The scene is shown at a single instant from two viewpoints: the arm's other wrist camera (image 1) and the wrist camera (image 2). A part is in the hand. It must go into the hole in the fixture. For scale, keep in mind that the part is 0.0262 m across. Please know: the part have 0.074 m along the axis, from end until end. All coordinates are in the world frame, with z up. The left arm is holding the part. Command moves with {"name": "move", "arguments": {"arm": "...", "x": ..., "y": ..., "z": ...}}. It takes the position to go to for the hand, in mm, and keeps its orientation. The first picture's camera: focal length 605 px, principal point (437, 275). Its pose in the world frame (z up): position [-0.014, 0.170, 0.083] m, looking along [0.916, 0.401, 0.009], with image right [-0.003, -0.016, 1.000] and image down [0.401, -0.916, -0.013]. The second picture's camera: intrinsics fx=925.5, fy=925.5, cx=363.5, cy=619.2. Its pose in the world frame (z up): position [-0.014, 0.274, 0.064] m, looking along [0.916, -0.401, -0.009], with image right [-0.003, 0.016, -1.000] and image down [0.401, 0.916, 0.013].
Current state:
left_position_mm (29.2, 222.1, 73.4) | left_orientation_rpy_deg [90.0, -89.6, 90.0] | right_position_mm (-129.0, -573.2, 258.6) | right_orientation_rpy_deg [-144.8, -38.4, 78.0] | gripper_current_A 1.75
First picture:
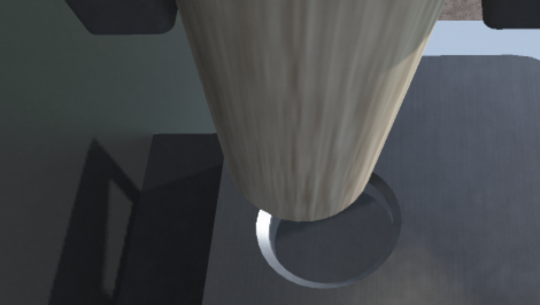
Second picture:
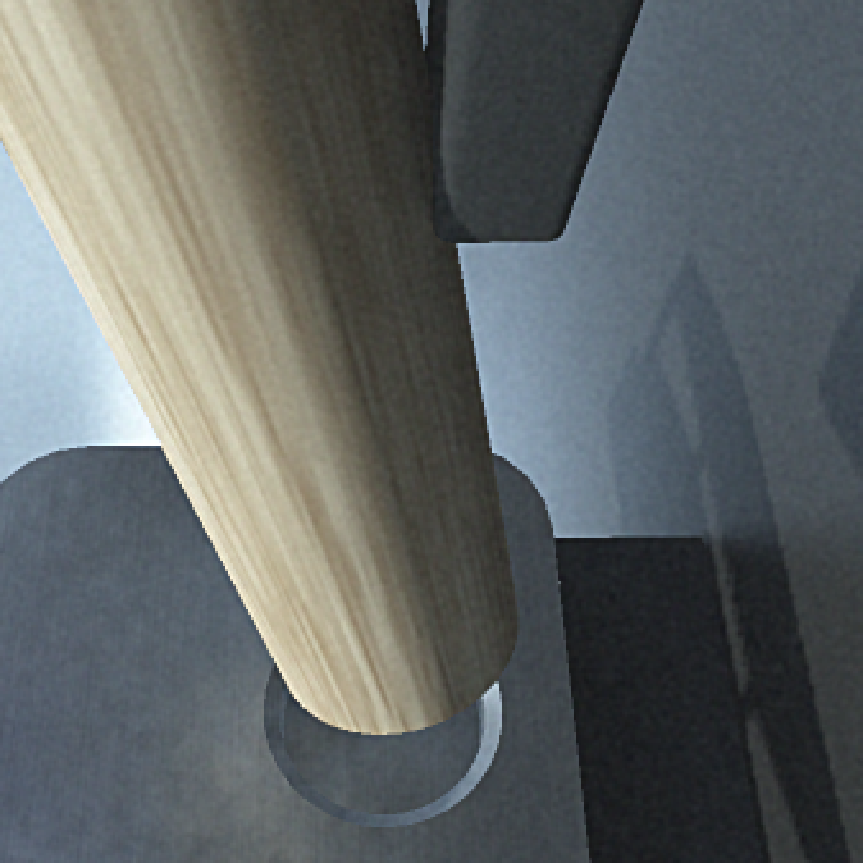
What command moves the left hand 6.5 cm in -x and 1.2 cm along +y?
{"name": "move", "arguments": {"arm": "left", "x": -35.8, "y": 234.1, "z": 73.4}}
